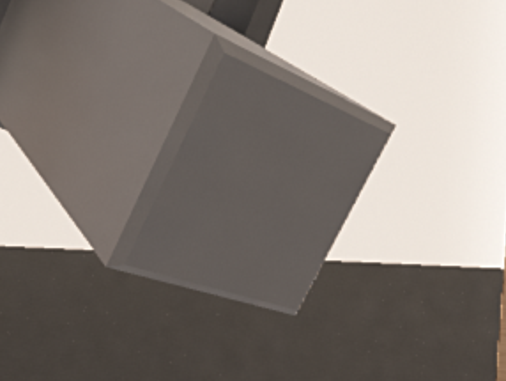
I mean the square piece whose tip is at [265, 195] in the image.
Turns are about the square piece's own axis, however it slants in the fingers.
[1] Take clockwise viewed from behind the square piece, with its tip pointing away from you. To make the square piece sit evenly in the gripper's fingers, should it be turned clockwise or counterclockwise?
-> counterclockwise

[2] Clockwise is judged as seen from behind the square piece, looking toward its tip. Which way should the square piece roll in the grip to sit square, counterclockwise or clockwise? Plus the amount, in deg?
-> counterclockwise, 20°

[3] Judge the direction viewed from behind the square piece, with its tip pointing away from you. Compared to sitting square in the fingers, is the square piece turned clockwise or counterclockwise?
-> clockwise
